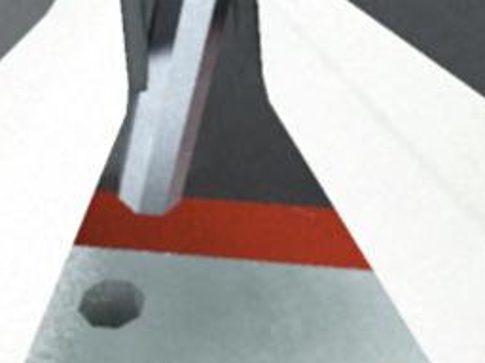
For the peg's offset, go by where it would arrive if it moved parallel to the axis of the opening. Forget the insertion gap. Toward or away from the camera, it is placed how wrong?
Too much toward the camera
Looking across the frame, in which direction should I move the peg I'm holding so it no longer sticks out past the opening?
To the left.
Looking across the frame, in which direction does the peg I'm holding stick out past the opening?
To the right.
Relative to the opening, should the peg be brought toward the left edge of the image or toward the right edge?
It should be brought toward the left edge.
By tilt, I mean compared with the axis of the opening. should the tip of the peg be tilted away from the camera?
no
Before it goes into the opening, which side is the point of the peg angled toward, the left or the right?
It's angled toward the left.
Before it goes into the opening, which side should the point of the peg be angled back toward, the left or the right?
It should be angled back toward the right.
